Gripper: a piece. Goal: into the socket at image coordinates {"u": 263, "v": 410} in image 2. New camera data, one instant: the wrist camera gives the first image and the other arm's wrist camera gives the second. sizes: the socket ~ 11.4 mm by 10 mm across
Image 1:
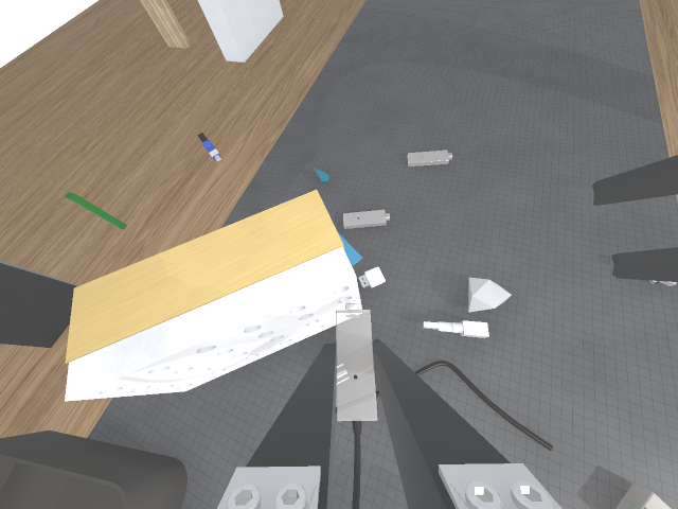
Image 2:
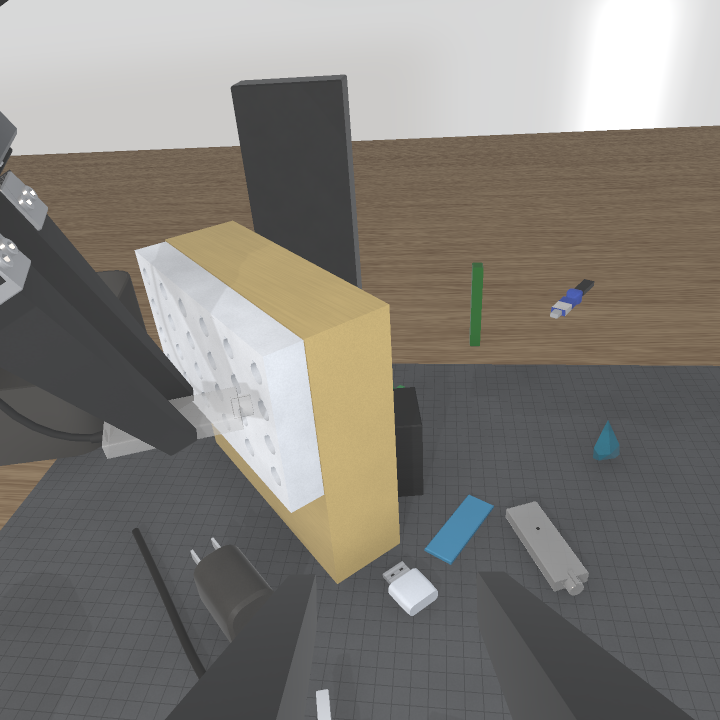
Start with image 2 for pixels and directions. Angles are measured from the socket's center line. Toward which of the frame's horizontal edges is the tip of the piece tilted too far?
Toward the bottom edge
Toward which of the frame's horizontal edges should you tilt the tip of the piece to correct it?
Toward the top edge
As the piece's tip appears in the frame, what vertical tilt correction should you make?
Tip tilted up
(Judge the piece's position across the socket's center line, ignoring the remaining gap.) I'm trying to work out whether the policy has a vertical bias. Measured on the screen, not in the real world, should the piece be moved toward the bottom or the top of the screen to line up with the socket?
Bottom
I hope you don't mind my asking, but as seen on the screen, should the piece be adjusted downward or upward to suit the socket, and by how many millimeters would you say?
Downward, 4.5 mm
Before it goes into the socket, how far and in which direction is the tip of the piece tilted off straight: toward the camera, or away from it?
18° toward the camera
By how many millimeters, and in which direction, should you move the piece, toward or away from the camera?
7.8 mm away from the camera
